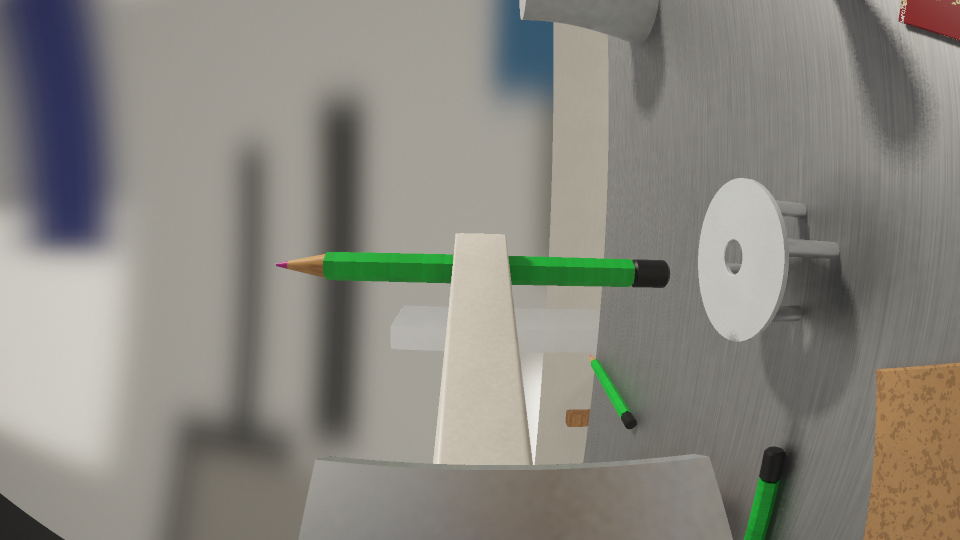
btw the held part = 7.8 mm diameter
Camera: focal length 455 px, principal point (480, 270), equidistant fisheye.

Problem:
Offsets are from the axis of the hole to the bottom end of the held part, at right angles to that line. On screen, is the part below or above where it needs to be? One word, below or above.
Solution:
below

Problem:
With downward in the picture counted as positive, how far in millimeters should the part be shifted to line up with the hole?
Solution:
-5 mm
